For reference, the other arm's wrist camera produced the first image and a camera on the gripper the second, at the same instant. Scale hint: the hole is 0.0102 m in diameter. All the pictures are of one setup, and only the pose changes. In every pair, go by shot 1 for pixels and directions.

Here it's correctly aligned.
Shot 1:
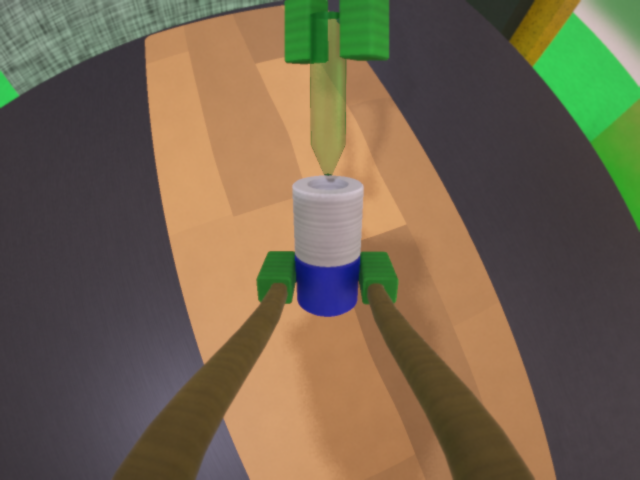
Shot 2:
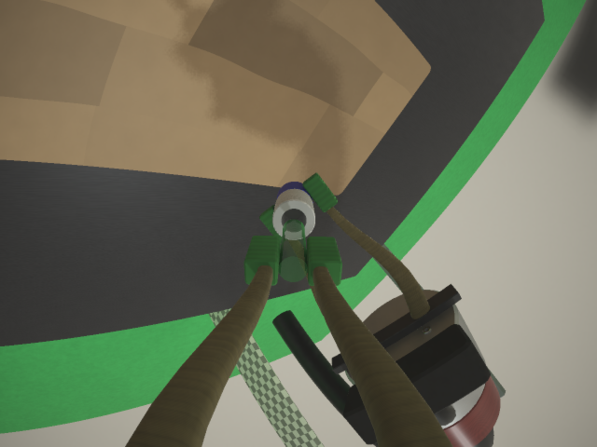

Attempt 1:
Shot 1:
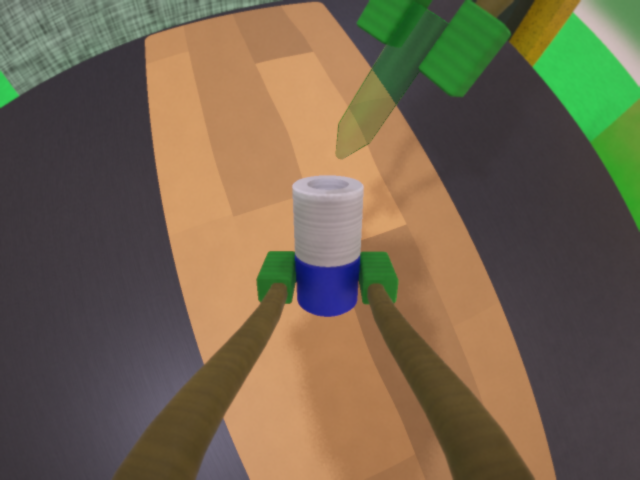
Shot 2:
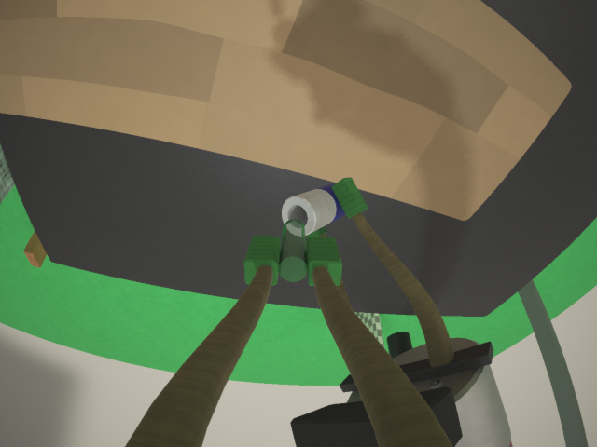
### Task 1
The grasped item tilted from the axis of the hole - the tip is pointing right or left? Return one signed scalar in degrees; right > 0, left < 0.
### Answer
-26
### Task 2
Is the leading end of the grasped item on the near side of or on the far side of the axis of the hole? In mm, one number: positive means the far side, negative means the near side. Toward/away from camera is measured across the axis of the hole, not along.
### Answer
-2
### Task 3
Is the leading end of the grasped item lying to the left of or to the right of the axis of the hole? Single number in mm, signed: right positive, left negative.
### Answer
3
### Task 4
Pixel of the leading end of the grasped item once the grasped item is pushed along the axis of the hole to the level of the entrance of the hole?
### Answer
(338, 186)
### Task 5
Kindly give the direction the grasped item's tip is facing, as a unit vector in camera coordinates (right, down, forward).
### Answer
[-0.42, 0.58, 0.70]
